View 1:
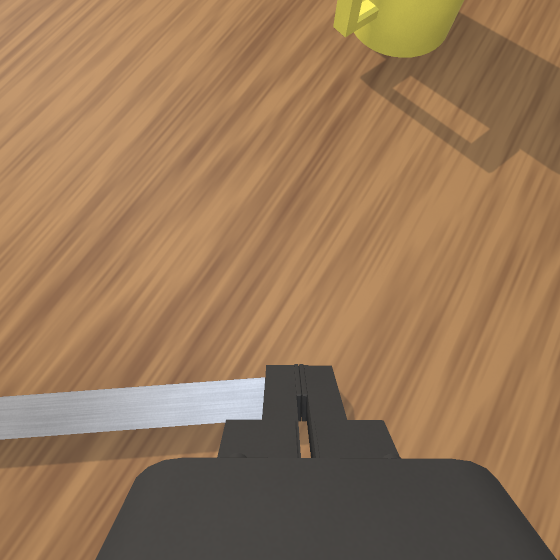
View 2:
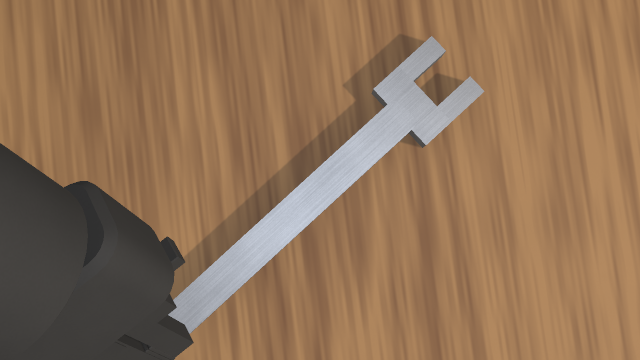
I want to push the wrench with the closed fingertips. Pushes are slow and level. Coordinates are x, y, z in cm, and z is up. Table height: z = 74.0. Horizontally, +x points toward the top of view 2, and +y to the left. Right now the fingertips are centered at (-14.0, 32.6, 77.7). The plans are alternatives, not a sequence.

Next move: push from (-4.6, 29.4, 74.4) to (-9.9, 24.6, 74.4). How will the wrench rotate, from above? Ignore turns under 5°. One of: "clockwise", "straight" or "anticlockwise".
anticlockwise

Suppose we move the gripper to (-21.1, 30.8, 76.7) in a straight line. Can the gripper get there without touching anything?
Yes.

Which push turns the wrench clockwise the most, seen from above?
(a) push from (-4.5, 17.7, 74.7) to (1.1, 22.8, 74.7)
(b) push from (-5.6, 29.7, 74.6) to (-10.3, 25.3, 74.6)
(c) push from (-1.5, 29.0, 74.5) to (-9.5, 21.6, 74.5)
(c)

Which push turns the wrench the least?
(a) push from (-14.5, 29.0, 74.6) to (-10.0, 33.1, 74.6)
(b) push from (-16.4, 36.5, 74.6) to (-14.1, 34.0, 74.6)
(b)

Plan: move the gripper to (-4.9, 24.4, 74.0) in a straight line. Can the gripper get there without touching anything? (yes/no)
no
